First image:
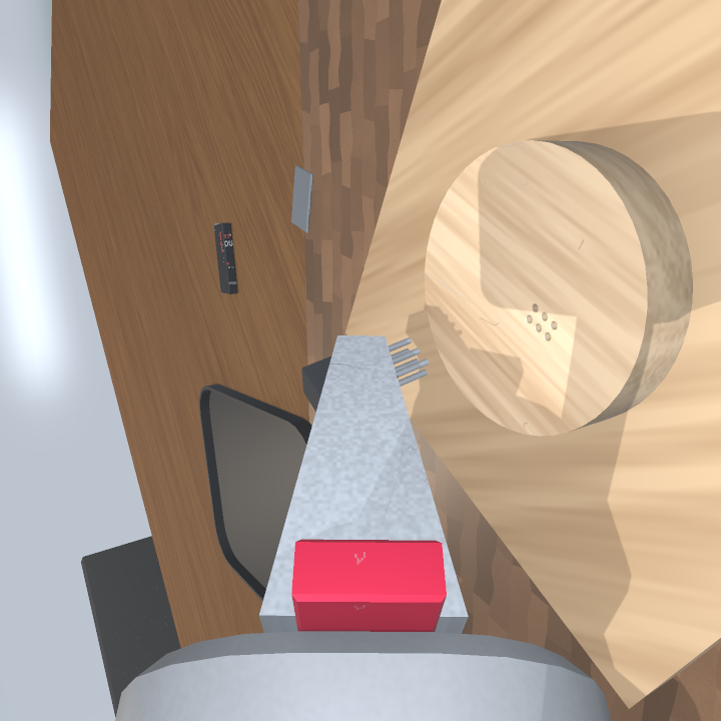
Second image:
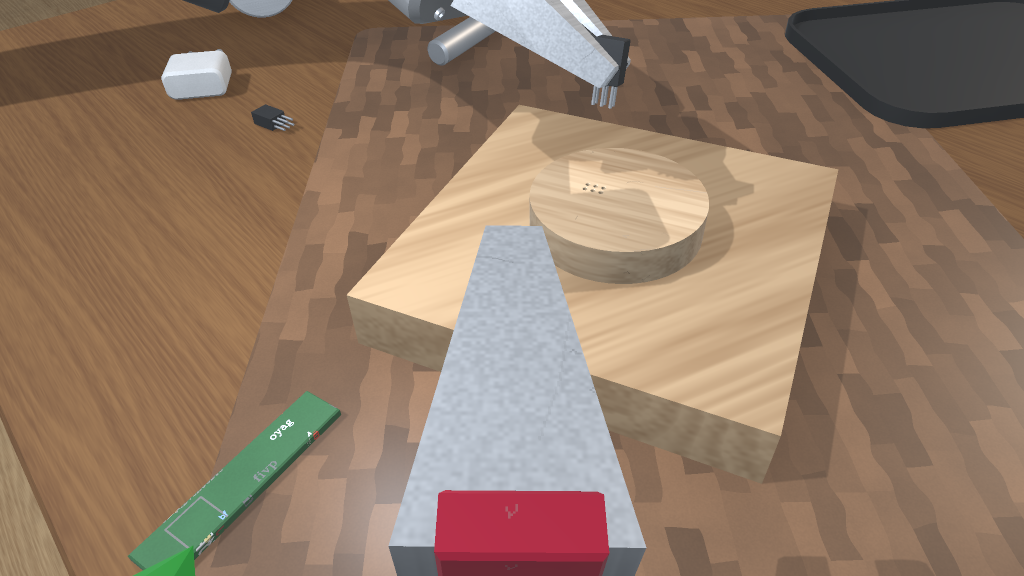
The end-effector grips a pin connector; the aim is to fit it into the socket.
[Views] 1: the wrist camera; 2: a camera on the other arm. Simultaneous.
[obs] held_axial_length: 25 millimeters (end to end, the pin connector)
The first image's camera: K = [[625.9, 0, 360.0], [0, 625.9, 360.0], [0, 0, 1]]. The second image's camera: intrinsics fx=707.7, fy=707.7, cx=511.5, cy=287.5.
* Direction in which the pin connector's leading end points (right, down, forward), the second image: [-0.09, 0.87, 0.48]
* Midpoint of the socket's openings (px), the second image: (594, 188)
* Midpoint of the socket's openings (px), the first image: (540, 322)
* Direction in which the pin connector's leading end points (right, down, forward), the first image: [0.87, -0.35, 0.33]
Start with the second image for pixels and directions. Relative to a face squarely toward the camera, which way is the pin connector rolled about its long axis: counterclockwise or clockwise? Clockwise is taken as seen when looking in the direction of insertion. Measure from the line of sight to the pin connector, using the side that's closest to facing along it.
Clockwise
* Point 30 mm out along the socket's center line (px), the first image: (446, 340)
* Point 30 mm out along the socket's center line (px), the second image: (598, 124)
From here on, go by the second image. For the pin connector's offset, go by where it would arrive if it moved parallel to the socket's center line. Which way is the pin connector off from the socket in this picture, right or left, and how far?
Right, 1.0 mm
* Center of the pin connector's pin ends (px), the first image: (417, 356)
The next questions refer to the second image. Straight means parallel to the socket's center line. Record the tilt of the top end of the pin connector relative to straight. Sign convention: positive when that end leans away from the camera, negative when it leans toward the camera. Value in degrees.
15°
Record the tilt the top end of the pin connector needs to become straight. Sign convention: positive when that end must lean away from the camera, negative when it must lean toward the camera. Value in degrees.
-15°
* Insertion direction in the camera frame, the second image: [0.02, 0.73, 0.68]
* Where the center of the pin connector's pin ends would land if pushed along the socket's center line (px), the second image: (597, 184)
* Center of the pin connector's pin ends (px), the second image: (602, 105)
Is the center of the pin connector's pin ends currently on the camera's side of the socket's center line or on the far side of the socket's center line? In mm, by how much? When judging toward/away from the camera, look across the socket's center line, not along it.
Far side, 3.2 mm
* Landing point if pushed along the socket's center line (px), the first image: (535, 332)
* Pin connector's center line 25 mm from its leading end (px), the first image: (315, 399)
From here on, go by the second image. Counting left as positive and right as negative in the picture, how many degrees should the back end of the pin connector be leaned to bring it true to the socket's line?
4°
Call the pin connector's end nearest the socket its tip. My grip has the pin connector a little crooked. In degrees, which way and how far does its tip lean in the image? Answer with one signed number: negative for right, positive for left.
4°
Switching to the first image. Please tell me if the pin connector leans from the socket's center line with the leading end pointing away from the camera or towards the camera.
Towards
